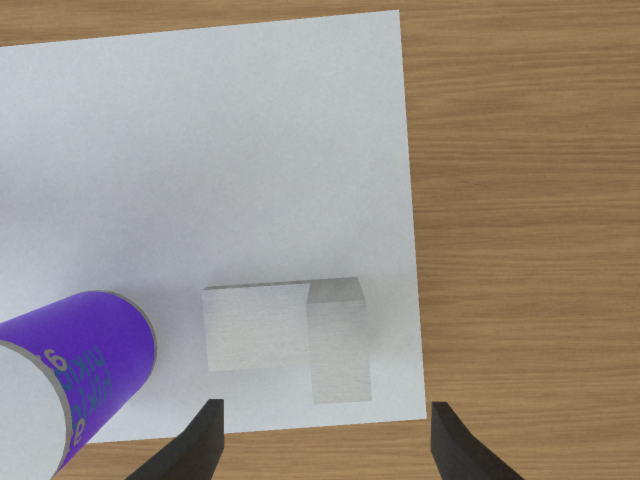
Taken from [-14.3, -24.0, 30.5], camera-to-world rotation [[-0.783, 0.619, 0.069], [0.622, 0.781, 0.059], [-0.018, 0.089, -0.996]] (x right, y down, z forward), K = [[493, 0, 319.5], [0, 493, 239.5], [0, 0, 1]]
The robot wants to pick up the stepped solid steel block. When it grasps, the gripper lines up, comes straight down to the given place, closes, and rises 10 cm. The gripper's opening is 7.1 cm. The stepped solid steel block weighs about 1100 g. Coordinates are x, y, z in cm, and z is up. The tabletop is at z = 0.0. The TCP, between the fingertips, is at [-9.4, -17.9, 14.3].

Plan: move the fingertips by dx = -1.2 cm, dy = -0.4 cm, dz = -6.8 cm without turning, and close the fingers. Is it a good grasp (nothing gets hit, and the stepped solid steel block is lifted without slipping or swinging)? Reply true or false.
false
